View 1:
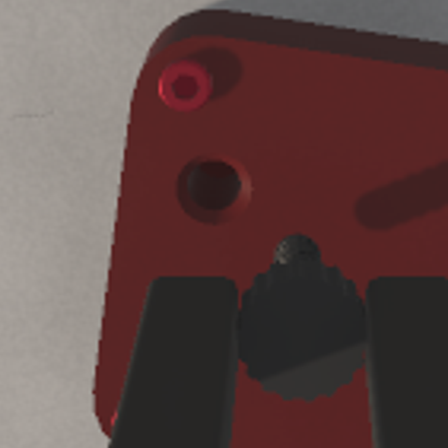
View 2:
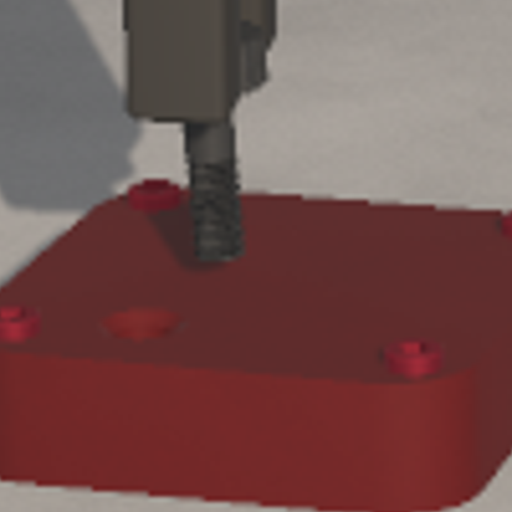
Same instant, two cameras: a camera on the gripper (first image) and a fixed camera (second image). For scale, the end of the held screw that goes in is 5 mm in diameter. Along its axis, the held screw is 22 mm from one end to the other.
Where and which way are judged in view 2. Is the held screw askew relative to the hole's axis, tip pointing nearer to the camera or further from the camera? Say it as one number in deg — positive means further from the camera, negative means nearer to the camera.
-1.6
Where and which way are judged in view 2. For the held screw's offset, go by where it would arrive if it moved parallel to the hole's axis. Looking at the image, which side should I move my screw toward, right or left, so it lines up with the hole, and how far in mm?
Left, 7.6 mm
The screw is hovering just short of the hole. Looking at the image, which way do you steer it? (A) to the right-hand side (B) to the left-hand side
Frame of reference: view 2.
B
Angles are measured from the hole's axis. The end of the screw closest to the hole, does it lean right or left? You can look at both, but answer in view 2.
It leans right.
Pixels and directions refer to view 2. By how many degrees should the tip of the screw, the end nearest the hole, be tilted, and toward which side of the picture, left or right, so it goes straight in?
2.6° to the left
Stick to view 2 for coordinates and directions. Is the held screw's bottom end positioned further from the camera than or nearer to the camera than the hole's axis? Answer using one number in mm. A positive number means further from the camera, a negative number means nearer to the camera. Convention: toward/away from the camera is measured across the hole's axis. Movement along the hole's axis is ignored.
7.5
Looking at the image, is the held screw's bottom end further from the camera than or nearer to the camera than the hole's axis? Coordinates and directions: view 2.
Further
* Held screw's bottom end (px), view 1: x=297, y=255
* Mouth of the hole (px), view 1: x=213, y=189
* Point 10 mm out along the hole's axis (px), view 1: x=208, y=224
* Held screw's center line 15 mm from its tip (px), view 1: x=301, y=310
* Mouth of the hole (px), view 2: x=142, y=324
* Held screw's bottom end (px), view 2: x=220, y=254
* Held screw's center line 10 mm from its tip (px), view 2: x=211, y=154
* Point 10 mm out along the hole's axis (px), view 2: x=137, y=223
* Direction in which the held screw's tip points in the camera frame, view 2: [0.04, 0.94, 0.34]
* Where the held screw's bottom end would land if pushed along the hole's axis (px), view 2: x=222, y=293
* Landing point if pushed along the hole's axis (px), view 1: x=297, y=240
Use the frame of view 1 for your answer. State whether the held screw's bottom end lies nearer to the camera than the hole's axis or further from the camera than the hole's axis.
Further
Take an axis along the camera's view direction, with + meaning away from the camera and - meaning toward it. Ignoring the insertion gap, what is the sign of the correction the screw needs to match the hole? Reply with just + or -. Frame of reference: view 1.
-
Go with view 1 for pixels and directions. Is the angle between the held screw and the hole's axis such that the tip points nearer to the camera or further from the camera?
Further
